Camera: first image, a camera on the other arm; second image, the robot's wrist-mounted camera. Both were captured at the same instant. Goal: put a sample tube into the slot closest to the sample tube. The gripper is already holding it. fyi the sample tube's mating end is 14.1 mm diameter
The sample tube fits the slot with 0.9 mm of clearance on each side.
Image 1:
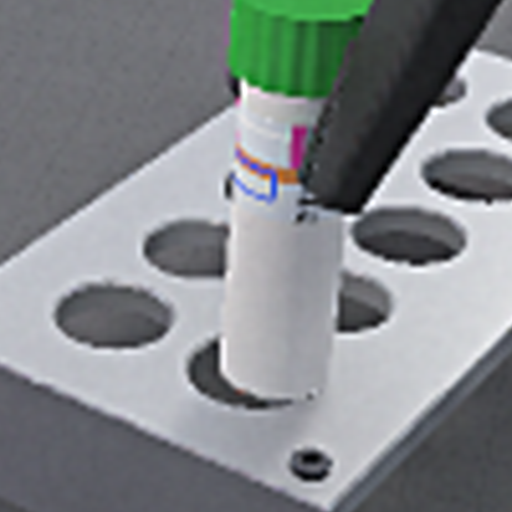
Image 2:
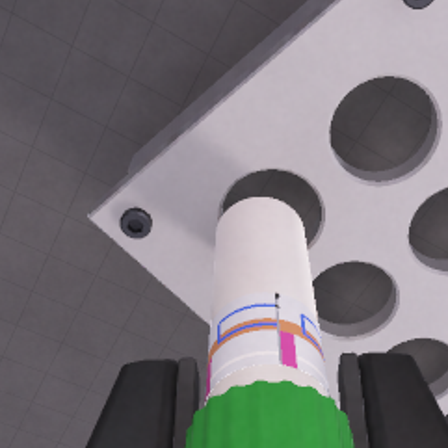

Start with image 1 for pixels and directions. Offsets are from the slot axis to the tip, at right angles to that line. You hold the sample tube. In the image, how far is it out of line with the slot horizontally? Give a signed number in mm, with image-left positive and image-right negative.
-3 mm
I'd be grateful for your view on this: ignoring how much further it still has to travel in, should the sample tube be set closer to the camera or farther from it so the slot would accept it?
farther
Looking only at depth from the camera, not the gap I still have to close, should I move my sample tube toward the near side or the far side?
Toward the far side.
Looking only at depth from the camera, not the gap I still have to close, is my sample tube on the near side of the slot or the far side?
It's on the near side.
